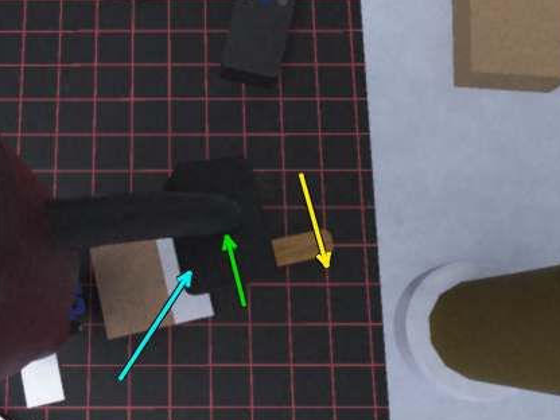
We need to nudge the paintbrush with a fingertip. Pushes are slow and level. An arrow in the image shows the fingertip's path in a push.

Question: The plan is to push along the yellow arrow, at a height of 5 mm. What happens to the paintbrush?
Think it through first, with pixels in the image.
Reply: The push goes from (301, 175) to (326, 265).
In the image, it goes mostly down.
The center of mass is at (188, 273).
The push's line passes right of the center of mass.
Pushing down, right of the center of mass, turns it clockwise.
Answer: It slides, and turns clockwise by about 15° (seen from above).
